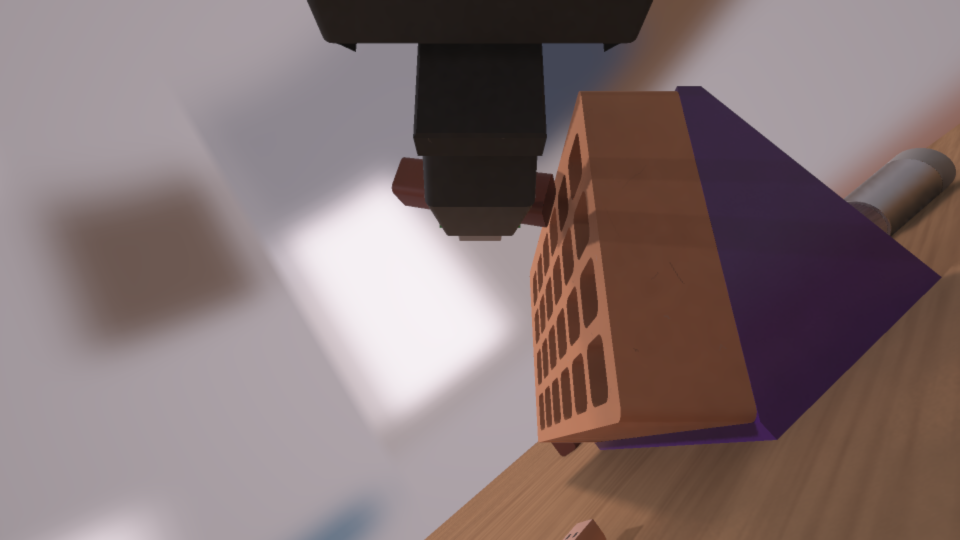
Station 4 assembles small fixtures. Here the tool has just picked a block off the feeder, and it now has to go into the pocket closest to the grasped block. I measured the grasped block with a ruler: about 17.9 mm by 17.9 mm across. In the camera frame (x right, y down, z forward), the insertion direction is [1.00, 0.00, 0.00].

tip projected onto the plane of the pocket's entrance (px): (562, 201)
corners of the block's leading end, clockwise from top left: (552, 170), (556, 192), (547, 230), (541, 211)
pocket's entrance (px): (562, 203)

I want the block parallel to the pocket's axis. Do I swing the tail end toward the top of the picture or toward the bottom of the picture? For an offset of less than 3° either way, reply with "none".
down
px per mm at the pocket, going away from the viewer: 0.5
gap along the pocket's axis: 5.4 mm

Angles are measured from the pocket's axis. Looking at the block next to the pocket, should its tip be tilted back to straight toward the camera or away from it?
Its tip should be tilted back away from the camera.
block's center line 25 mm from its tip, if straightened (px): (487, 201)

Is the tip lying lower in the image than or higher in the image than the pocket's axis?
higher

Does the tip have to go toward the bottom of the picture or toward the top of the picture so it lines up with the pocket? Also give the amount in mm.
down, 1.0 mm

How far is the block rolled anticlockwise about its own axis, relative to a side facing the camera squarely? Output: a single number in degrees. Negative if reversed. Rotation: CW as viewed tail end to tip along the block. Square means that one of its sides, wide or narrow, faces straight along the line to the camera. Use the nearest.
25.5
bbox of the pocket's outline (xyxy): [557, 170, 569, 235]
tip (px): (549, 201)

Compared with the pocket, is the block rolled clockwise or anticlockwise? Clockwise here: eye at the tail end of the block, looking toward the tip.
clockwise
